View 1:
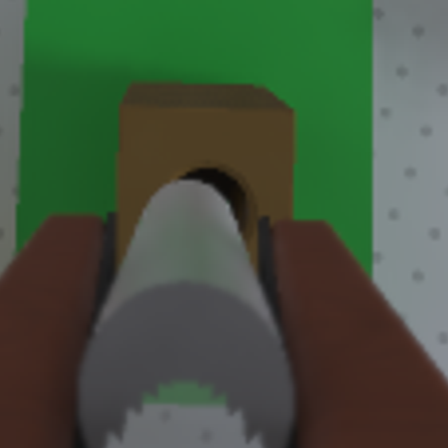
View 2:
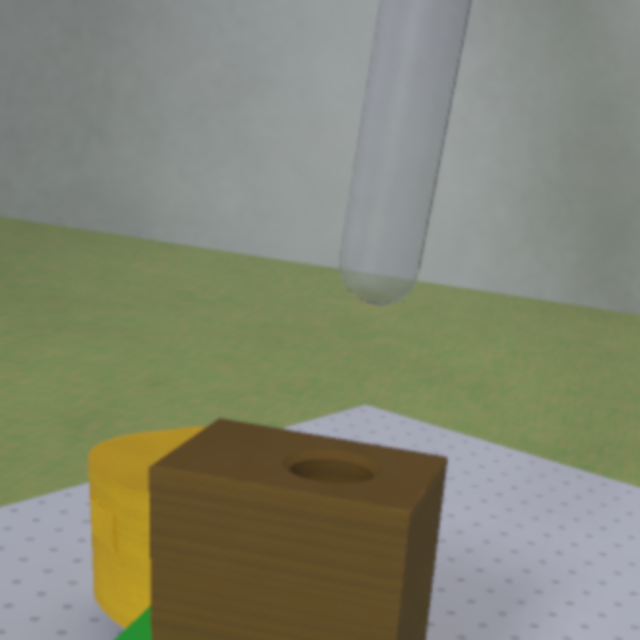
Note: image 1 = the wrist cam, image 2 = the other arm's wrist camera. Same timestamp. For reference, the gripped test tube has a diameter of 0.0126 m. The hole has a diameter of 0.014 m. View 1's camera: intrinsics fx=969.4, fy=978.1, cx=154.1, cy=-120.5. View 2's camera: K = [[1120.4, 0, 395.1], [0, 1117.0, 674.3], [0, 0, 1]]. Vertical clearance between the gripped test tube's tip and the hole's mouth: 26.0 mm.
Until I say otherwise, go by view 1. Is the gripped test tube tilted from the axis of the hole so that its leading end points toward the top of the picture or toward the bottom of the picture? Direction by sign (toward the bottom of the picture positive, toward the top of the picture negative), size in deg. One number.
5
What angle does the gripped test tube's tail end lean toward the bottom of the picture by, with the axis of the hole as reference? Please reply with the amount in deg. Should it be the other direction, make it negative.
-5
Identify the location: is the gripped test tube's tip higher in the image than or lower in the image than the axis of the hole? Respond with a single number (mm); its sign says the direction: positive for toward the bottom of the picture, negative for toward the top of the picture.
-3.8
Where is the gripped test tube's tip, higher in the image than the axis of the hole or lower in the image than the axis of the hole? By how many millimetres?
Higher, 3.8 mm
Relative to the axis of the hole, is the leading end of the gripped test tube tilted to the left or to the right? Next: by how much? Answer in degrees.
Right, 1°
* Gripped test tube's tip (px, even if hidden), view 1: [187, 223]
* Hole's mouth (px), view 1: [207, 212]
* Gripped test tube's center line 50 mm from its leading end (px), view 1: [186, 294]
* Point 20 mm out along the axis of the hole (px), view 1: [213, 241]
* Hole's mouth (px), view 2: [331, 465]
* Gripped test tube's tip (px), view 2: [372, 303]
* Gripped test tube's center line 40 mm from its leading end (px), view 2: [423, 12]
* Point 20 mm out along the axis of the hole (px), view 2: [340, 343]
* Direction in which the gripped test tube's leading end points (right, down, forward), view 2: [-0.19, 0.86, 0.48]
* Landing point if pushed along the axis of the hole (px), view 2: [359, 462]
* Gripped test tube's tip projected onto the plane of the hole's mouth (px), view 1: [184, 189]
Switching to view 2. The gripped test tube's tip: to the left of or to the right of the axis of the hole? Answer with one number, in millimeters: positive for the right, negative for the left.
4.5
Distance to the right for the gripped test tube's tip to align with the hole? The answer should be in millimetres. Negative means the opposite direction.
-4.5
